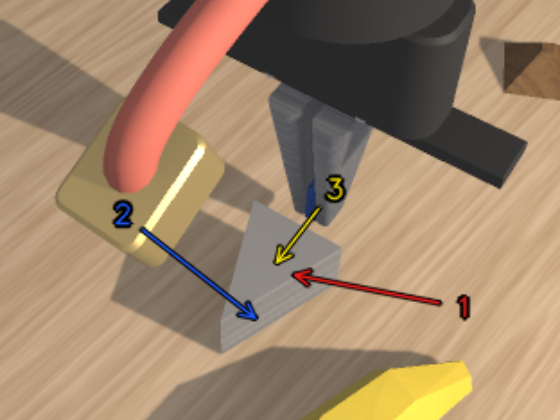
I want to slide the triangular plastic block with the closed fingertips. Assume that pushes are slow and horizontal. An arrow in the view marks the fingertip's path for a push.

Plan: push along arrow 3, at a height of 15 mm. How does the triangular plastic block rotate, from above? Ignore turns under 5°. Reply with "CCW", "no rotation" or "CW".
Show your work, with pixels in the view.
The push goes from (318, 208) to (277, 262).
In the view, it goes mostly down.
The center of mass is at (272, 272).
The push's line passes through the center of mass.
Pushing down, through the center of mass, slides it with almost no turn.
Answer: no rotation
